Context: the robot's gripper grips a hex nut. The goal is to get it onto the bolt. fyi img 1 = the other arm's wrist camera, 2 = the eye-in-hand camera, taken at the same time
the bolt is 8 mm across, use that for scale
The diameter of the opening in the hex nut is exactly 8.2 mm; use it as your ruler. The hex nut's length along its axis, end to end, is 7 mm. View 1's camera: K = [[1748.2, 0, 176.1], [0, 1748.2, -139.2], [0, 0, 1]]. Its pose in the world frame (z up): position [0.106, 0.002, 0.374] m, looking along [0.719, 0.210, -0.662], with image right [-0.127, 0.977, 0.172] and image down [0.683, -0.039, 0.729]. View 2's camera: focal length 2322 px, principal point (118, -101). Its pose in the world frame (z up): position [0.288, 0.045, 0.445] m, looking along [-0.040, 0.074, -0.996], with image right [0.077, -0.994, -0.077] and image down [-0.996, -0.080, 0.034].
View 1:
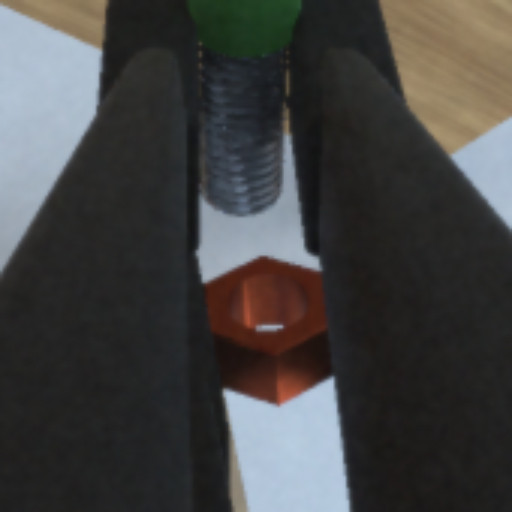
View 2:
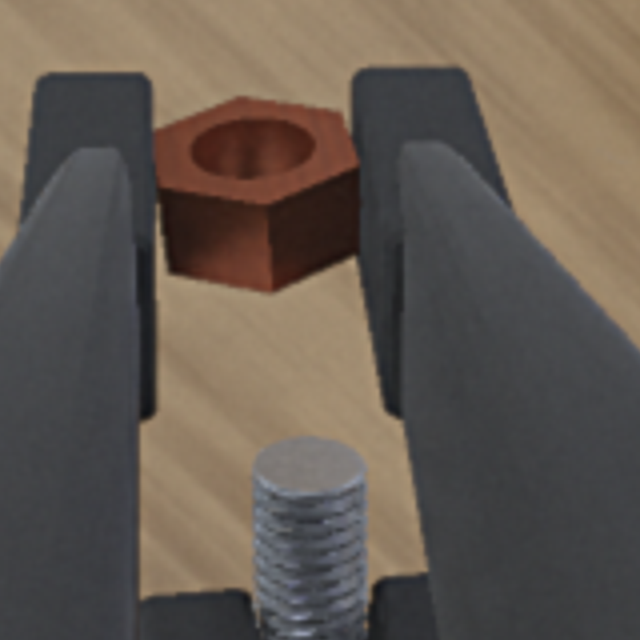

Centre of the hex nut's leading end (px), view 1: (268, 301)
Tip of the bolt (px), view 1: (241, 188)
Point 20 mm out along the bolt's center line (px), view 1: (238, 334)
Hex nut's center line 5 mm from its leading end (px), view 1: (270, 339)
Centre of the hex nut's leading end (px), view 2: (259, 238)
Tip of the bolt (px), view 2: (308, 463)
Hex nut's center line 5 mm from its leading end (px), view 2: (254, 171)
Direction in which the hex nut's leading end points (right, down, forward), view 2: [0.09, 0.92, 0.38]
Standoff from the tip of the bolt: 16 mm
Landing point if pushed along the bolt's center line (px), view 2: (263, 459)
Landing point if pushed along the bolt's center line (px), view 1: (271, 180)
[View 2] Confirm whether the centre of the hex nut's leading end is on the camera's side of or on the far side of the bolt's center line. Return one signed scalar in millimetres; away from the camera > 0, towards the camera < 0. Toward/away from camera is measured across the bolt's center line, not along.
+1
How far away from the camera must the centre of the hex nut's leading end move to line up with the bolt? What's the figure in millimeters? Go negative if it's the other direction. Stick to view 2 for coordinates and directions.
-1
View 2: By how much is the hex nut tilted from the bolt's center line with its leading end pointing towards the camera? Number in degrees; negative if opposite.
-7
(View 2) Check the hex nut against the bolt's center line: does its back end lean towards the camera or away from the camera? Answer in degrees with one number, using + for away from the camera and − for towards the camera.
-7
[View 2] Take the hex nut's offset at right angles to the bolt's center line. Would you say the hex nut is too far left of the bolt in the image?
Yes
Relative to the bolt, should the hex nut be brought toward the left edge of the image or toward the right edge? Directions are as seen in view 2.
It should be brought toward the right edge.
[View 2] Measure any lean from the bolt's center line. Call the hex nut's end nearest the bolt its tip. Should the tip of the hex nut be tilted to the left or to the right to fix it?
The tip should be tilted to the left.
